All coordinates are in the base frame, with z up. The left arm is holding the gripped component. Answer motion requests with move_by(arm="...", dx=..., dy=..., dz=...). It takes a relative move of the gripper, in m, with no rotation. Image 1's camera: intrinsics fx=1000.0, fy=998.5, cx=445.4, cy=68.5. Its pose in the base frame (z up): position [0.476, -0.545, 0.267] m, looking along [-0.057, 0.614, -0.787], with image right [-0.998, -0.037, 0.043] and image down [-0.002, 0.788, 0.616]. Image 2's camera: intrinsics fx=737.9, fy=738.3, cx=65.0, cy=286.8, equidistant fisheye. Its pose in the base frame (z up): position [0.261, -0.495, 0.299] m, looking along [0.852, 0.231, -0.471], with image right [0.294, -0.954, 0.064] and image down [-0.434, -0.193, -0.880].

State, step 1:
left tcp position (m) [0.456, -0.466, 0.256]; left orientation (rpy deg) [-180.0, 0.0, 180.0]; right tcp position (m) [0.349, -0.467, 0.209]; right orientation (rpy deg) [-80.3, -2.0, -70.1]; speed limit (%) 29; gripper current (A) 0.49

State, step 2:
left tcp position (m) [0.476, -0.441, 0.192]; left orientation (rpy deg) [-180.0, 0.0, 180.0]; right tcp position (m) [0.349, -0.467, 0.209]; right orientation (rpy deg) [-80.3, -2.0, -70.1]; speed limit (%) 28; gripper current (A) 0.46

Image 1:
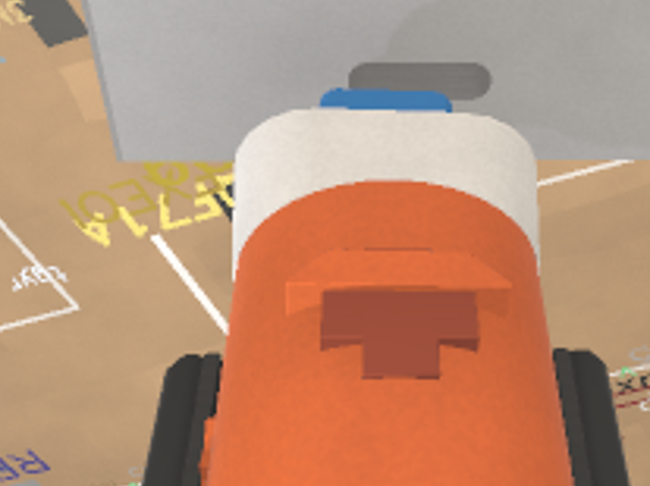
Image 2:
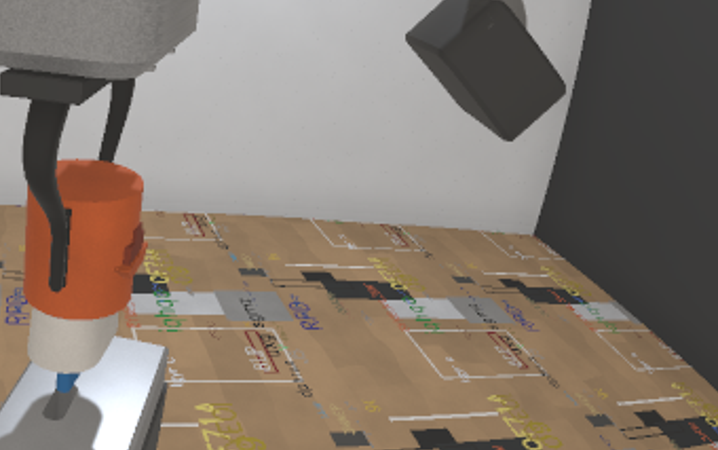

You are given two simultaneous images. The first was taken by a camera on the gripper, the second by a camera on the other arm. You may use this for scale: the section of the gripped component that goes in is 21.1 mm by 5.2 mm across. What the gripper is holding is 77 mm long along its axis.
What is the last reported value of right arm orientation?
[-80.3, -2.0, -70.1]
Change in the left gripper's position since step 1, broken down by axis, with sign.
[0.020, 0.025, -0.064]
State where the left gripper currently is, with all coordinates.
[0.476, -0.441, 0.192]
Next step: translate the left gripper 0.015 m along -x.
move_by(arm="left", dx=-0.015, dy=0.000, dz=0.000)
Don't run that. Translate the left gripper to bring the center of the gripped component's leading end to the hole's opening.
move_by(arm="left", dx=-0.006, dy=0.002, dz=-0.007)
